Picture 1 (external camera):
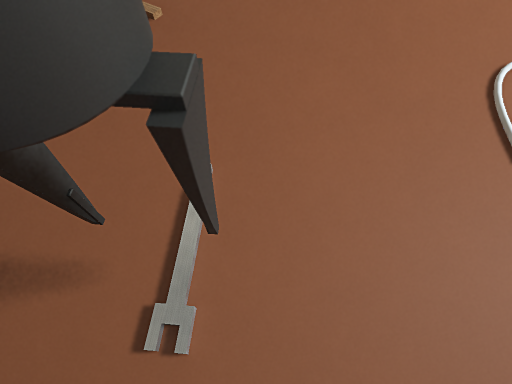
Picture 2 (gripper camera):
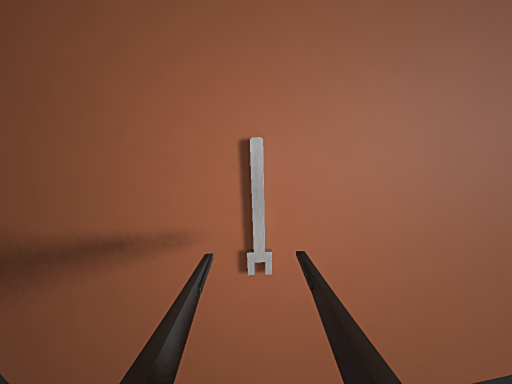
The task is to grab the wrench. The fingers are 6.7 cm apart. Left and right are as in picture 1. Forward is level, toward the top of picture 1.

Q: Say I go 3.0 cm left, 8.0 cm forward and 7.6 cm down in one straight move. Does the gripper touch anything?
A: Yes
